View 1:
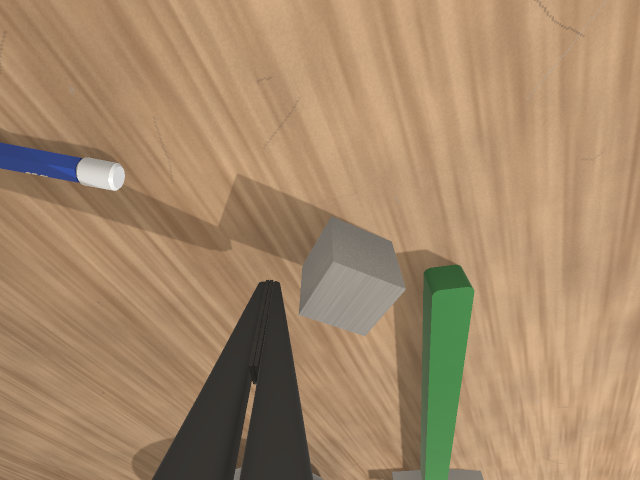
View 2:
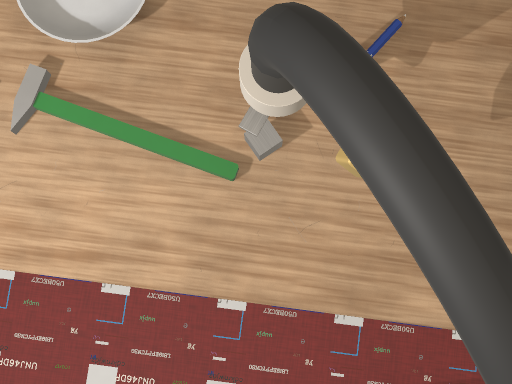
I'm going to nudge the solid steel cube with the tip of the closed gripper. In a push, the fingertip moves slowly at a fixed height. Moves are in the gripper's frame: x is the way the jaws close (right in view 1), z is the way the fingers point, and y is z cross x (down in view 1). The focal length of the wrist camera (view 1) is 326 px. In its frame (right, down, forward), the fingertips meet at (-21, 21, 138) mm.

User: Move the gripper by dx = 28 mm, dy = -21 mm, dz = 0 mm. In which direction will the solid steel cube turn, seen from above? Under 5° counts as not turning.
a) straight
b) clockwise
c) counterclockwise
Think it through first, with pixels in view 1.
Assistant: The push goes from (270, 289) to (337, 250).
In view 1, it goes mostly right.
The center of mass is at (348, 276). Projected to the push's height, it's at (348, 281).
The push's line passes above the center of mass.
Pushing right, above the center of mass, turns it clockwise.
Answer: b

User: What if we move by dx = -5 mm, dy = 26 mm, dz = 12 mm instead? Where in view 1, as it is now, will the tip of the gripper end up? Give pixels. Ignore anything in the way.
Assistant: (268, 309)

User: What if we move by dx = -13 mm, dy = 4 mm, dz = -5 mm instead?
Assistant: (238, 303)

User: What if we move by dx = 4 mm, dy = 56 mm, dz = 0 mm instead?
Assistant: (288, 366)

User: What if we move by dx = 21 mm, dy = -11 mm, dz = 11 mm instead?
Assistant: (321, 252)

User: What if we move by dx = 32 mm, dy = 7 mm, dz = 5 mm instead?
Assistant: (344, 292)
